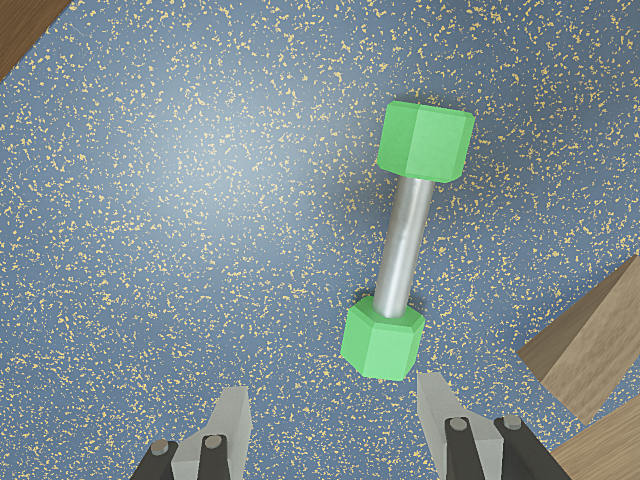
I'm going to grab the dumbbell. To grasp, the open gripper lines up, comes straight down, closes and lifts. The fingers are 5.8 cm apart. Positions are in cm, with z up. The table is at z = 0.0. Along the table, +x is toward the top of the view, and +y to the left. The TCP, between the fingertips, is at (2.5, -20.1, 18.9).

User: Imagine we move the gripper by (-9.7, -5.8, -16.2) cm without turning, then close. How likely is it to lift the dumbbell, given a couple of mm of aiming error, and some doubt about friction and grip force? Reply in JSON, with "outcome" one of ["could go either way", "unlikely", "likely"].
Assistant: {"outcome": "unlikely"}
